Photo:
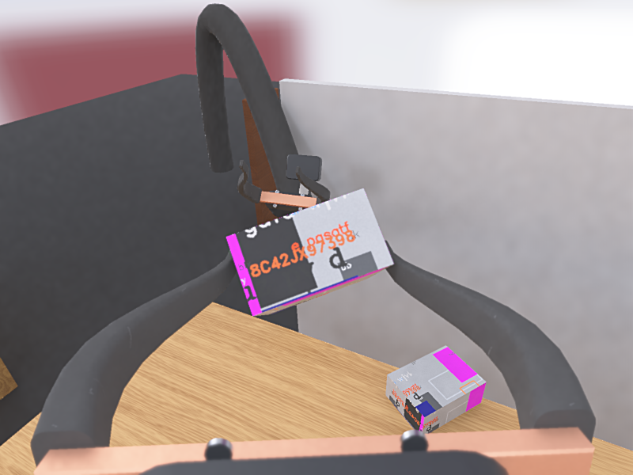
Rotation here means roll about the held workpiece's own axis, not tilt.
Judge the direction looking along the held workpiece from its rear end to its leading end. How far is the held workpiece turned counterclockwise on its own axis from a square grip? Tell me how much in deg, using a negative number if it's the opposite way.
18.1
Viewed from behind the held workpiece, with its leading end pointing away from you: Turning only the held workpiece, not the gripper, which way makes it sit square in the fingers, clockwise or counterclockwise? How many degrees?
clockwise, 18.1 degrees
